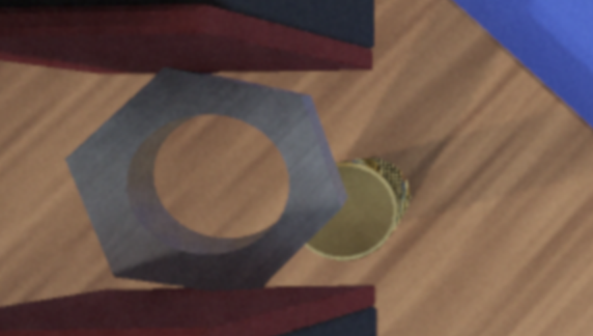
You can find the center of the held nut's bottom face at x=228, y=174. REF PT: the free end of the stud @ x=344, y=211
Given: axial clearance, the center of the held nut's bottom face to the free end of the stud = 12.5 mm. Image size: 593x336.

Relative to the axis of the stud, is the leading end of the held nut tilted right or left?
Left

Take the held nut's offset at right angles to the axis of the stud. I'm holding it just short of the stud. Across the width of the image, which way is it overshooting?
To the left.

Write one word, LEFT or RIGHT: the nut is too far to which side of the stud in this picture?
LEFT

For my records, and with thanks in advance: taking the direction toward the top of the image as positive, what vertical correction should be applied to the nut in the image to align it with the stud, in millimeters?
-4.1 mm

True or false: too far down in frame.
False

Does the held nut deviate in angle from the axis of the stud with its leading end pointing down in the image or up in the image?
Up

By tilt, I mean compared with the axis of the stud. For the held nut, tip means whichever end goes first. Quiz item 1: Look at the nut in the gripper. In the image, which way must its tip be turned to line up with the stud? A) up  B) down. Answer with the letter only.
B

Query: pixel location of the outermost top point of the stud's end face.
x=343, y=163

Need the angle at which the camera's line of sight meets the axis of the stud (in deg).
6

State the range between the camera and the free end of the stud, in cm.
10.7 cm

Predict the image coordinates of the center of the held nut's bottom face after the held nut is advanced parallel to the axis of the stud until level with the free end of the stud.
x=255, y=171
